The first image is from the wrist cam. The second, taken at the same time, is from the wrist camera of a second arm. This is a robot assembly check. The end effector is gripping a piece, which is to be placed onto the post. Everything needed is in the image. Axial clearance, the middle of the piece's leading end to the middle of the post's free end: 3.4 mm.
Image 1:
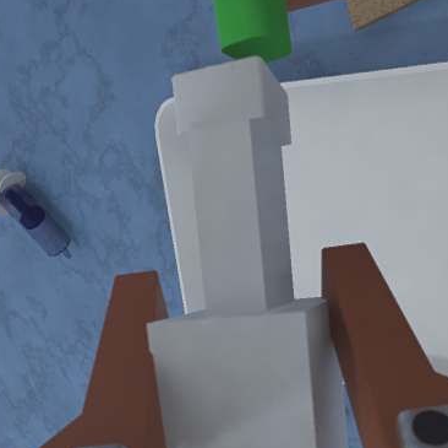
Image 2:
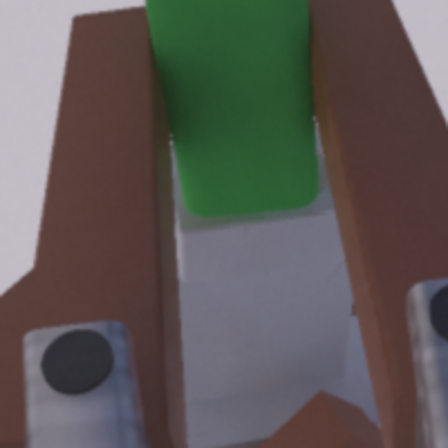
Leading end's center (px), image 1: [233, 85]
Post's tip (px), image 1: [257, 51]
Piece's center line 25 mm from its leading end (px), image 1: [248, 244]
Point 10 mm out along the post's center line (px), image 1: [267, 120]
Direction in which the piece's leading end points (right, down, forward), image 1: [-0.10, -0.99, -0.11]
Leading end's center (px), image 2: [259, 174]
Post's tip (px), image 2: [250, 186]
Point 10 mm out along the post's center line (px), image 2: [258, 250]
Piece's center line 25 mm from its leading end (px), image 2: [256, 313]
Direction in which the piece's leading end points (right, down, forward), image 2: [-0.03, -0.72, -0.70]
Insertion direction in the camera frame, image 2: [-0.12, -0.73, -0.68]
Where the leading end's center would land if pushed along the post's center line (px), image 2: [256, 152]
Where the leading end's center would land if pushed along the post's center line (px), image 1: [230, 62]

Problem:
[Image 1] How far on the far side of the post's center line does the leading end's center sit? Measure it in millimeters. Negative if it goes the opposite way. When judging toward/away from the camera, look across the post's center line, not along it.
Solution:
+2.7

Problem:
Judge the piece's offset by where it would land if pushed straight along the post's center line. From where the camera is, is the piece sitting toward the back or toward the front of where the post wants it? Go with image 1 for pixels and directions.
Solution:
back

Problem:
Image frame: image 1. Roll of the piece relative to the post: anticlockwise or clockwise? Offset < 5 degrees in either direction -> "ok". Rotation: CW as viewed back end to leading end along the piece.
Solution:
Clockwise

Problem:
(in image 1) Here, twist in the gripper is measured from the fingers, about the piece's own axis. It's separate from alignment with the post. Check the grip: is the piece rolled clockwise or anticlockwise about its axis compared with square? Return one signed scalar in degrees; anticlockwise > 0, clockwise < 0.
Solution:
+16

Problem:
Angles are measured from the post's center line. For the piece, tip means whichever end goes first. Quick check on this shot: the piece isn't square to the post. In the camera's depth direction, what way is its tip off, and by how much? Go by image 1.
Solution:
Away from the camera, 5°

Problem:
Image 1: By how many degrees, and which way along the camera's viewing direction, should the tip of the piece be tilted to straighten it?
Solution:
5° toward the camera

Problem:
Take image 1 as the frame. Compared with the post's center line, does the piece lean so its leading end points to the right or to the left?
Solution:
Right

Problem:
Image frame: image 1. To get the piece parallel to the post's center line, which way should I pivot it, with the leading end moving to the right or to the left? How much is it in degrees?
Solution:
3 degrees left

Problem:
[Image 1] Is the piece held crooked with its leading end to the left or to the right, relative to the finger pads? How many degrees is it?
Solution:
2 degrees right

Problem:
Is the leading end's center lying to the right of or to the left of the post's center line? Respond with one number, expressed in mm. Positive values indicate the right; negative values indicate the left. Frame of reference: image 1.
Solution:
-4.4

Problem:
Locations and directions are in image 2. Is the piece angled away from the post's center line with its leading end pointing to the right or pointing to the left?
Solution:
Right

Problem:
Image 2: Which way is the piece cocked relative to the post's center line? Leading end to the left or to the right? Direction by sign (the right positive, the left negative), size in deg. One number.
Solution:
+6

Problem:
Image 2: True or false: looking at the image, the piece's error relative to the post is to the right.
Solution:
True
